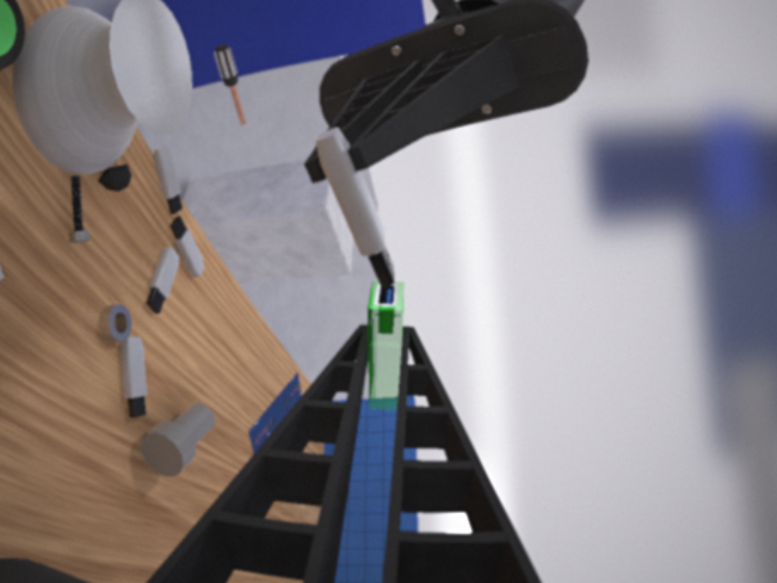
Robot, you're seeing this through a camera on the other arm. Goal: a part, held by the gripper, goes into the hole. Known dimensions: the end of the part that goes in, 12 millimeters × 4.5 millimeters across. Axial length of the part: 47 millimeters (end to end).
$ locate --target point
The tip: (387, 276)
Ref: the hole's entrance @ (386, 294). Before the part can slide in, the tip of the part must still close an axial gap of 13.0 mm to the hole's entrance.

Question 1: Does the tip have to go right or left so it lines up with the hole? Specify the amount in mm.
0.4 mm left
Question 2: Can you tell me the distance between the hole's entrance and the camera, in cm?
16.3 cm
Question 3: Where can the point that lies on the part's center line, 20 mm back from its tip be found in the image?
(363, 219)
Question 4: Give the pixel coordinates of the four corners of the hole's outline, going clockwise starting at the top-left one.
(380, 285), (395, 285), (393, 304), (377, 304)
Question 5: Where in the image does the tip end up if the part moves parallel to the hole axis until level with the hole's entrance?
(387, 312)
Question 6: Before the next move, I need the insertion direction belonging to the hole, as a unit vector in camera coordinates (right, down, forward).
[0.00, 0.88, 0.47]
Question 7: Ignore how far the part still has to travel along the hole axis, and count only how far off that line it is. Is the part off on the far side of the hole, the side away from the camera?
No
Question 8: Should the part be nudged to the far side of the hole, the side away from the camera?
Yes
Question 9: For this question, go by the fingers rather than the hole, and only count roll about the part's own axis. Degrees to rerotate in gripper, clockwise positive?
+22.2°
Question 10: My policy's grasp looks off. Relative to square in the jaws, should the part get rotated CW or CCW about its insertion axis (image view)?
CW
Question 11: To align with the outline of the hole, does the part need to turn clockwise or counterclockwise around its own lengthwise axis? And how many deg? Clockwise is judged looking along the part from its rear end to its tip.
4.6° clockwise
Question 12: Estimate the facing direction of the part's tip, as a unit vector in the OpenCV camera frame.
[0.36, 0.83, 0.42]
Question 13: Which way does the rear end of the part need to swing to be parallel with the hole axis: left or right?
Right
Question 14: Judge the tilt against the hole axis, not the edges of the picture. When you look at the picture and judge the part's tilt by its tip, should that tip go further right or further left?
The tip should go further left.
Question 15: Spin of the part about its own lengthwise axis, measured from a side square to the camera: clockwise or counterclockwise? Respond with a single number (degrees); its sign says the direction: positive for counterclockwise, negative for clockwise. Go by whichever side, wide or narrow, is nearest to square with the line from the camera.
-9.6
